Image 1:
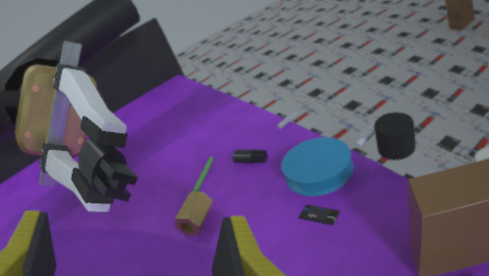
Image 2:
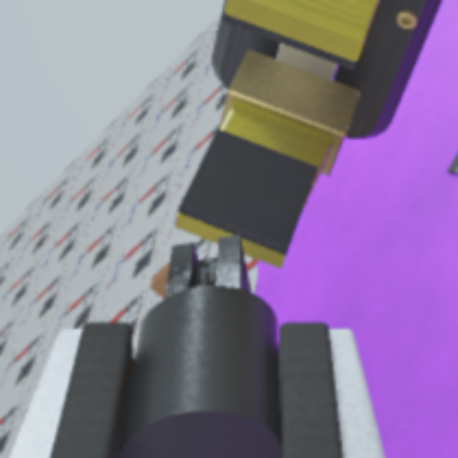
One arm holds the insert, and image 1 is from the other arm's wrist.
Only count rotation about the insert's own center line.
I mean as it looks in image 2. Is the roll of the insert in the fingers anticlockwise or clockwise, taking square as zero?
anticlockwise
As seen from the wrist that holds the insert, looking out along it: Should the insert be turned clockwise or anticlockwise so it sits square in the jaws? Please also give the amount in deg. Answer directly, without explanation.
clockwise, 10 degrees
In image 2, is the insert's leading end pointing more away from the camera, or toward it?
away
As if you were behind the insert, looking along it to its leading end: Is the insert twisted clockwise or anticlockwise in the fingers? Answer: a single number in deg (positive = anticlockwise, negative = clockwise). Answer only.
10
